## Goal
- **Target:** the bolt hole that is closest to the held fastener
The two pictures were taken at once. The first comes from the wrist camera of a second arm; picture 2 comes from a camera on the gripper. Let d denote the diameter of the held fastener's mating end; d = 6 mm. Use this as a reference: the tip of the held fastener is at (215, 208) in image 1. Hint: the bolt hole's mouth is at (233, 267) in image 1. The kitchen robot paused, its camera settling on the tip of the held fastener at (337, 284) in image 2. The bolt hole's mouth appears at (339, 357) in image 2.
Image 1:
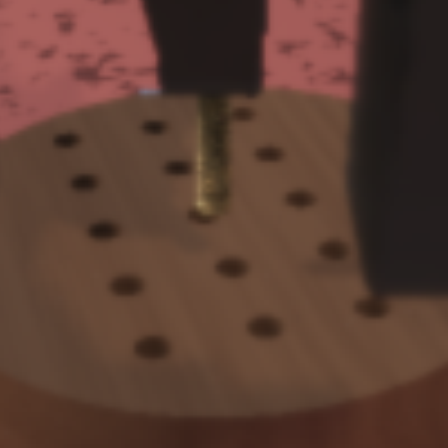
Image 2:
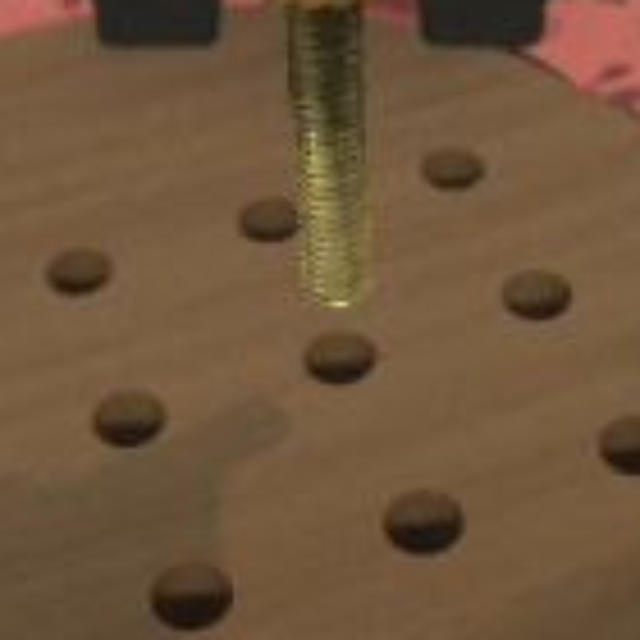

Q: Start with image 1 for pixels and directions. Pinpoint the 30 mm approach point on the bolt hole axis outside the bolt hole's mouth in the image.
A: (230, 122)

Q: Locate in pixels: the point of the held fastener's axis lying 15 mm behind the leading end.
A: (214, 135)

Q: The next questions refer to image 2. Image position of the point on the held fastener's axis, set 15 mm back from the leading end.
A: (330, 149)

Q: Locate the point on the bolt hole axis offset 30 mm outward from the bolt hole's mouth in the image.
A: (324, 104)

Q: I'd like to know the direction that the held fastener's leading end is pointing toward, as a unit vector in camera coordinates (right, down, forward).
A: [0.04, 0.82, 0.57]

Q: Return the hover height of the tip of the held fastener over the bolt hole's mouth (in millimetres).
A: 12.7 mm

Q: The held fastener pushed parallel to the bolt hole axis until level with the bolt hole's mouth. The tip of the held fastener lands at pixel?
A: (343, 381)

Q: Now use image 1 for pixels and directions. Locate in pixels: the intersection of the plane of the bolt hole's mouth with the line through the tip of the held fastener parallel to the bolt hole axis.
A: (217, 267)

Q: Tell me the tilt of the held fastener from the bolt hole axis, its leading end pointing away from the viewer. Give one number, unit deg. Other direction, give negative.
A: 0.4

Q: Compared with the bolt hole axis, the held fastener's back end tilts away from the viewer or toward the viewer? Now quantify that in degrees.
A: toward, 0.4°

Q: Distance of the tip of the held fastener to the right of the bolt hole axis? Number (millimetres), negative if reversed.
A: -2.9

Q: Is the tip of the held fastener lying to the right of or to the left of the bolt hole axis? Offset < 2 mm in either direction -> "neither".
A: left
